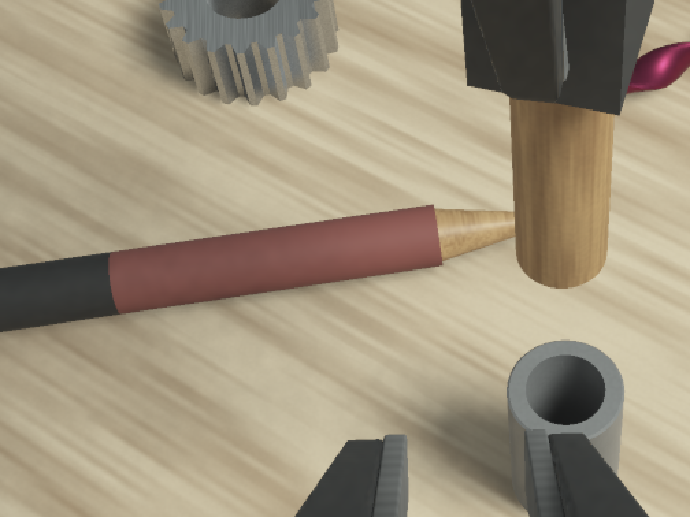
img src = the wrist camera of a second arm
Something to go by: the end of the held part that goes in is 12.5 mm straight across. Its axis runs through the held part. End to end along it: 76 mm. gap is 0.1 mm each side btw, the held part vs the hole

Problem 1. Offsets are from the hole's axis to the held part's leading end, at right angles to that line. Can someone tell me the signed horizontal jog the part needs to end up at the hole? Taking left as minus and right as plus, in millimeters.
+1 mm

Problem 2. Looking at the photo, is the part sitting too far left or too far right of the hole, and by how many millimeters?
Too far left, 1 mm
